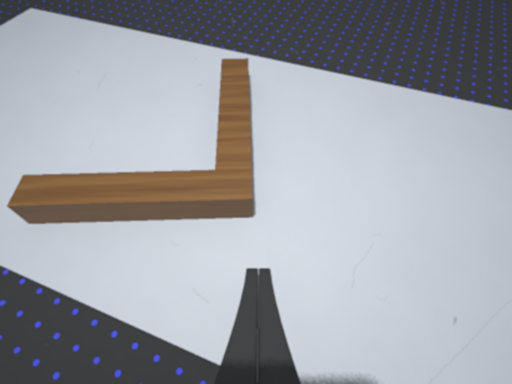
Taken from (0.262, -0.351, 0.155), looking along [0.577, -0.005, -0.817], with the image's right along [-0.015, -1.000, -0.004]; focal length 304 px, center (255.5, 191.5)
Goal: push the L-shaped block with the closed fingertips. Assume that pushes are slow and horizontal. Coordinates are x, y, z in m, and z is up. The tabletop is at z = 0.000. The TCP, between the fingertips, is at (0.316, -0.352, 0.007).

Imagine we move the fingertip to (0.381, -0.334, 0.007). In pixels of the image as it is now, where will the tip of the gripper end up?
(227, 172)

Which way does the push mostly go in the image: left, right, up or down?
up

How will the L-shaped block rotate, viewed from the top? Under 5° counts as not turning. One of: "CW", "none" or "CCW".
CCW
